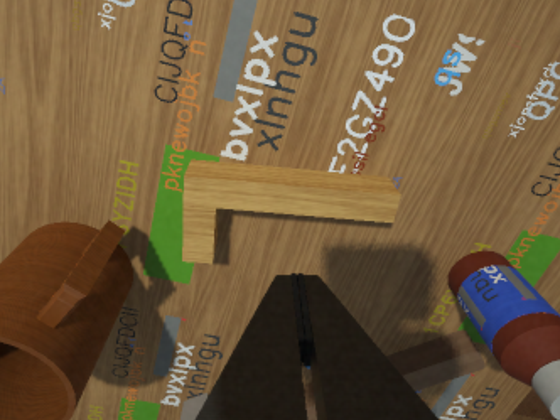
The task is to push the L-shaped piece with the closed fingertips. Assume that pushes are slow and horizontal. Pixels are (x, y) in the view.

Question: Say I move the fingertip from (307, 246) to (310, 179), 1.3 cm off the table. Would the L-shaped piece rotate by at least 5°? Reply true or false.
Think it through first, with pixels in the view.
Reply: In the view, it goes mostly up.
The center of mass is at (267, 199).
The push's line passes right of the center of mass.
Pushing up, right of the center of mass, turns it counterclockwise.
Answer: true
